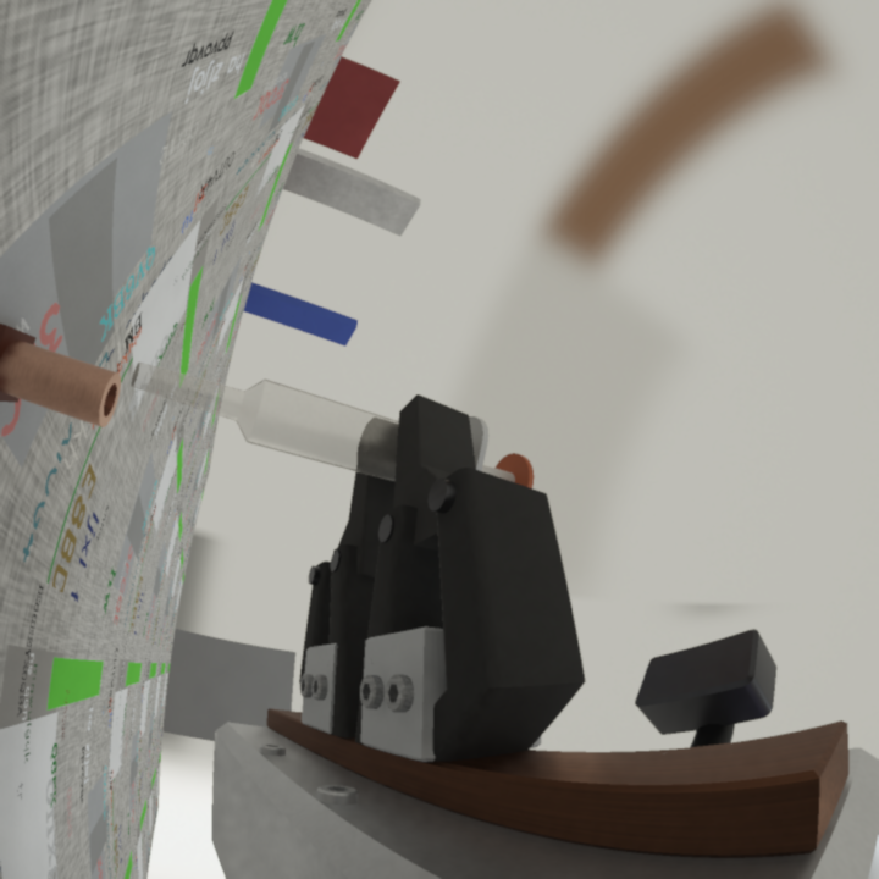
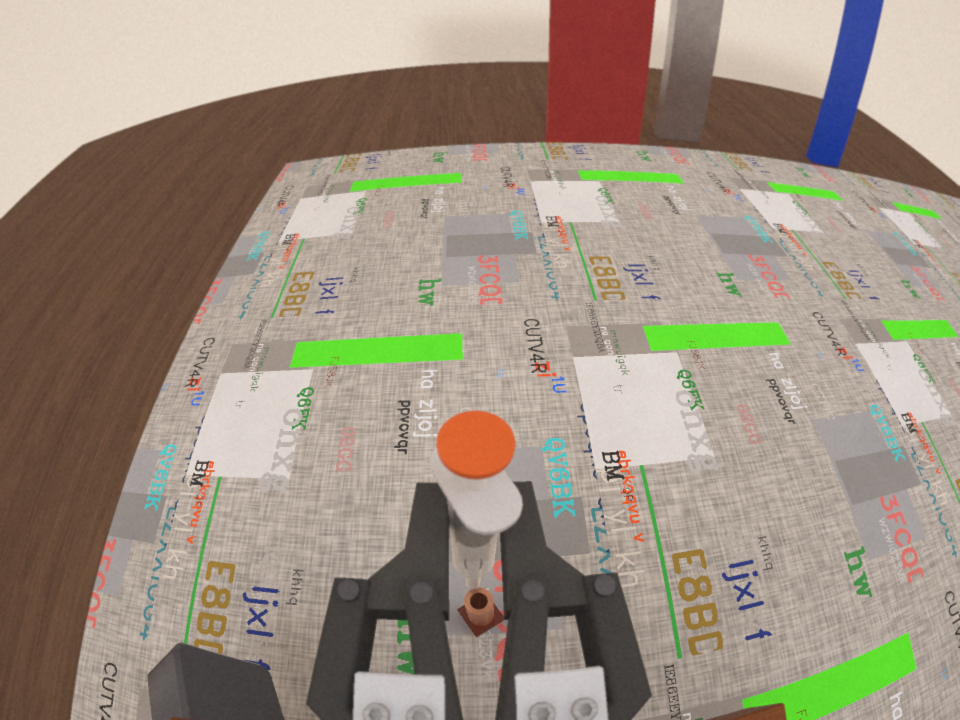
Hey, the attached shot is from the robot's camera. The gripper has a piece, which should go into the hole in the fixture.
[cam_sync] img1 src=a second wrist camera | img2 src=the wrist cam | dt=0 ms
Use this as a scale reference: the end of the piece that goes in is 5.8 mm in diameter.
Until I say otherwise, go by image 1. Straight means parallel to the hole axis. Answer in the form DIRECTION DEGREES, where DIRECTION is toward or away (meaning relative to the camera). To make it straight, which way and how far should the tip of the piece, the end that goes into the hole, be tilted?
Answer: away 4.0

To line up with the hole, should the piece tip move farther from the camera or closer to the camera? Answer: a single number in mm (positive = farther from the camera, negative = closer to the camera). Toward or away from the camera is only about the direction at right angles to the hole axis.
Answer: -1.4

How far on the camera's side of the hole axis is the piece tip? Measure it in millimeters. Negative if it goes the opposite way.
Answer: -1.4
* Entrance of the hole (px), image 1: (110, 400)
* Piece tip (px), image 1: (135, 374)
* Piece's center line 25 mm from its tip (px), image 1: (260, 411)
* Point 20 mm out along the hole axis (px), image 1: (210, 431)
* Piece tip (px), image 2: (472, 583)
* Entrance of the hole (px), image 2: (478, 601)
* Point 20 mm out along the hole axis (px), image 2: (476, 586)
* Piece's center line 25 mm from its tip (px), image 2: (473, 558)
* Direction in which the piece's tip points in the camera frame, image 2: [-0.02, 0.70, 0.71]
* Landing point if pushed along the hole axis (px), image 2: (473, 585)
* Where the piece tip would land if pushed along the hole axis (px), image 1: (121, 369)

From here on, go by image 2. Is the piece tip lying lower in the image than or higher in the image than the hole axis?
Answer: Higher

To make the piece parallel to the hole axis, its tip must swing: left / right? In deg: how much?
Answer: 3.0 degrees right
